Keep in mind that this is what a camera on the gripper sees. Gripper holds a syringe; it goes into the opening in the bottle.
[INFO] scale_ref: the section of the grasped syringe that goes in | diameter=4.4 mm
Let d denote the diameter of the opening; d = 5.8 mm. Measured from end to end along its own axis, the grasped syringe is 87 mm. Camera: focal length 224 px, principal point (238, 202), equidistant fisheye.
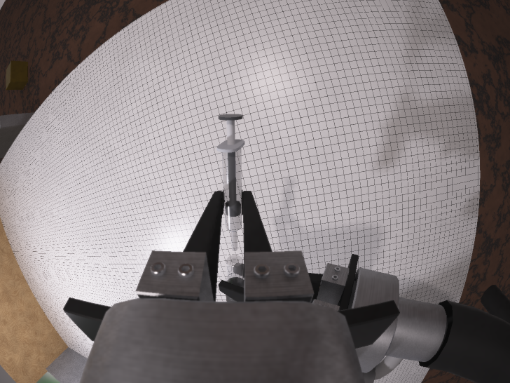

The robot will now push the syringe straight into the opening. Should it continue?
Yes. It's lined up and straight, so guide it straight in.
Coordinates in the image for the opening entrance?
(234, 260)
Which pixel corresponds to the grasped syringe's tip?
(234, 249)
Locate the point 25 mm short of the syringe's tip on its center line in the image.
(233, 219)
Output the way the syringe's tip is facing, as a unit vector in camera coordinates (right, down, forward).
[0.01, 0.86, 0.51]
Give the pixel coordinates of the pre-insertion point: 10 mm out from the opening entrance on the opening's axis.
(234, 250)
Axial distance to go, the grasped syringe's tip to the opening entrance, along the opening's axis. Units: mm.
11 mm
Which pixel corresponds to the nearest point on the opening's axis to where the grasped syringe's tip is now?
(234, 249)
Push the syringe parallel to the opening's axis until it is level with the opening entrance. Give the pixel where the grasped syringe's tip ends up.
(234, 260)
